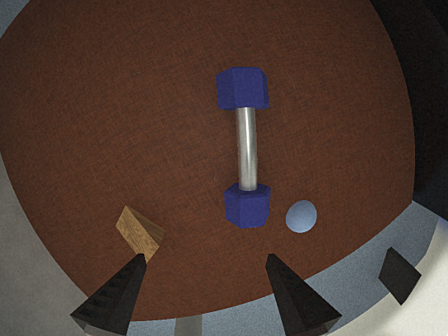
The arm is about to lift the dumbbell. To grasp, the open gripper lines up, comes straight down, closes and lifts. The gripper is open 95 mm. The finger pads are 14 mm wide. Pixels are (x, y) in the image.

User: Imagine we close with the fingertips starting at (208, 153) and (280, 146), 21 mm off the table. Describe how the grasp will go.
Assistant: It's held firmly, and lifts cleanly.
